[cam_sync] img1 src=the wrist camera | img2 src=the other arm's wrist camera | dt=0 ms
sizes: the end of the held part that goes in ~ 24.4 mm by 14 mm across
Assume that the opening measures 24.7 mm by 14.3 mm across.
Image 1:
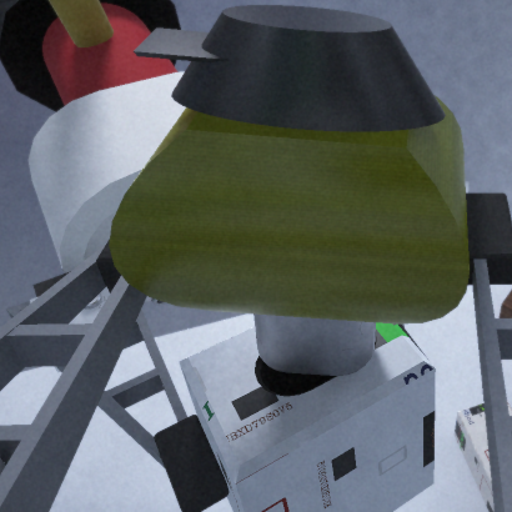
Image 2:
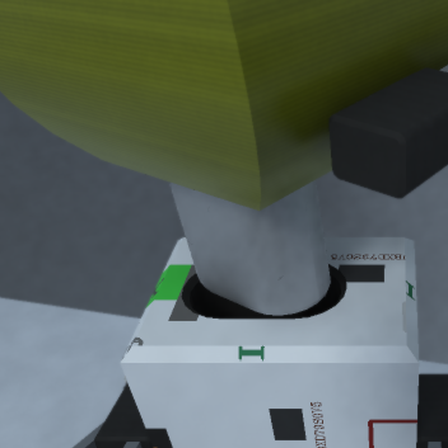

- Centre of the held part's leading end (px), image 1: (316, 348)
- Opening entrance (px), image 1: (317, 351)
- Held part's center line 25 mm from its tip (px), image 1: (314, 261)
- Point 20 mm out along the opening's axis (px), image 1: (307, 283)
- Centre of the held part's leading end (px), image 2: (264, 281)
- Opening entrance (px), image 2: (265, 287)
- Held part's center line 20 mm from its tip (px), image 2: (237, 164)
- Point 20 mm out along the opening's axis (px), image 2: (245, 174)
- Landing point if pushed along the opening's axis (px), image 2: (265, 287)
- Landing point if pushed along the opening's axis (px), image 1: (317, 351)
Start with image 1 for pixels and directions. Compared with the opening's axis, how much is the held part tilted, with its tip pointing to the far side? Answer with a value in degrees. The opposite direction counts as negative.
2
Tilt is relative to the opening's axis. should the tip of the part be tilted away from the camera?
no
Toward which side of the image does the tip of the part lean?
Left
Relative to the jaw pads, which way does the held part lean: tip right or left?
Left
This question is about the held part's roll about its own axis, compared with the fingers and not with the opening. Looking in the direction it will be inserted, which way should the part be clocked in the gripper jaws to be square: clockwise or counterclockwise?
Counterclockwise
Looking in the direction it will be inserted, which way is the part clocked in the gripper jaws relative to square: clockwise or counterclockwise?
Clockwise
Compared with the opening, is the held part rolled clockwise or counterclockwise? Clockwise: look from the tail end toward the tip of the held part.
Clockwise
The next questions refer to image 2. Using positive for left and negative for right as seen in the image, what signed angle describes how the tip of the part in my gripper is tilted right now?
-3°
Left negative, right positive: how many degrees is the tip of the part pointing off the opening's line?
3°
